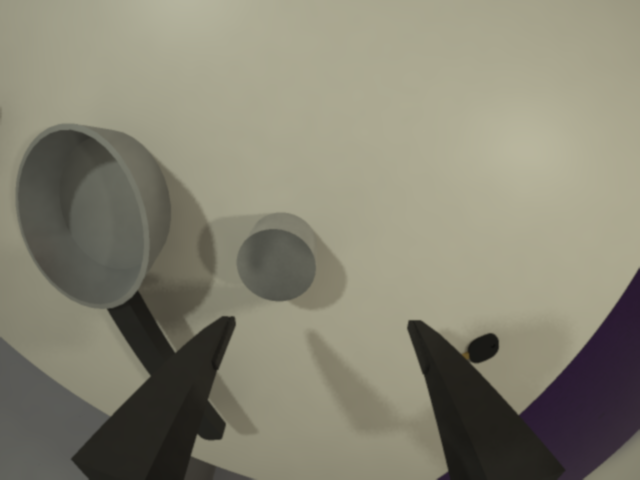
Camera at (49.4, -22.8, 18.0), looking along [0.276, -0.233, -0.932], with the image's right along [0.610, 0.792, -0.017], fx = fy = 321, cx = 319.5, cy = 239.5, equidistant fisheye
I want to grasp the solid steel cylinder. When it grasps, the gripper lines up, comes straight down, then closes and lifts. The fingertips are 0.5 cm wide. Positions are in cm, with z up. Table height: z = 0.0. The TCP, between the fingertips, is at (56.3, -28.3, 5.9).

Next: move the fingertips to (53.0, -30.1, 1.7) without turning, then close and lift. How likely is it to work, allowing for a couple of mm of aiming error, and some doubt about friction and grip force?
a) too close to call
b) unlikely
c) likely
c

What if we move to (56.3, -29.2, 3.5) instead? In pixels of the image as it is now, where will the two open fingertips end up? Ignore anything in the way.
(234, 303) and (383, 307)

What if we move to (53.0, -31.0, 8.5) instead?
(129, 328) and (317, 344)
